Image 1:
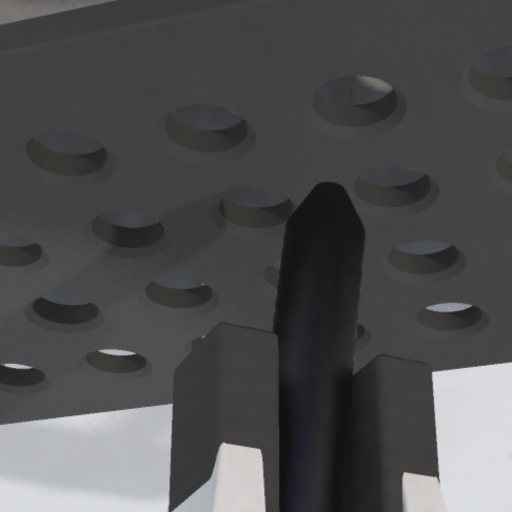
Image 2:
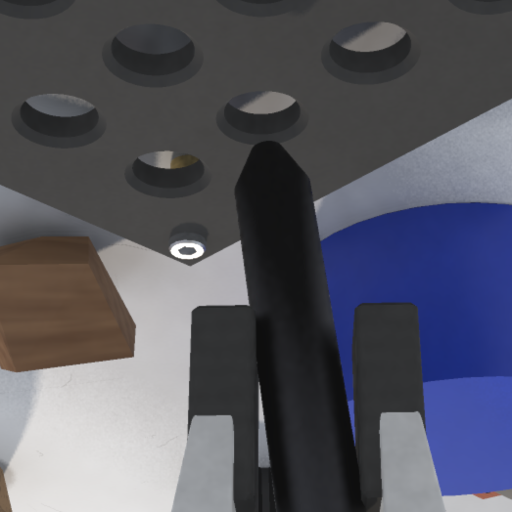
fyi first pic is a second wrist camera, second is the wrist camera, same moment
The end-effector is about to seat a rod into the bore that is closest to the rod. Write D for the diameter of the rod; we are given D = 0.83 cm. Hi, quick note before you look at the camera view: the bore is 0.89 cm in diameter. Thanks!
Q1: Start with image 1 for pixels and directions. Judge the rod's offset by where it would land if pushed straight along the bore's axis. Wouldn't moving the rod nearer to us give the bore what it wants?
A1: Yes
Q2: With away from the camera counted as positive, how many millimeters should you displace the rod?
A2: -4.1 mm
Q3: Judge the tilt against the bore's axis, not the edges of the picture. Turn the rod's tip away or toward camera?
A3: toward
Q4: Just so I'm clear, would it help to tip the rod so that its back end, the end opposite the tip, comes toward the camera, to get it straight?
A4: No
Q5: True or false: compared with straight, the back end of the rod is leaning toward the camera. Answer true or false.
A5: true
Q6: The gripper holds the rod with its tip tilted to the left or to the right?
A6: The tip is tilted to the right.
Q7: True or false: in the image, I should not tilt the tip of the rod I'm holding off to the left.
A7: False
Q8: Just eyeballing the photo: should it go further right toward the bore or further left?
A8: It should go further right.
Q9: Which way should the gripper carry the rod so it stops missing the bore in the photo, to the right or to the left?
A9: It should carry it to the right.
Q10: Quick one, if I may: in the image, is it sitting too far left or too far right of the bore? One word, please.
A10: left
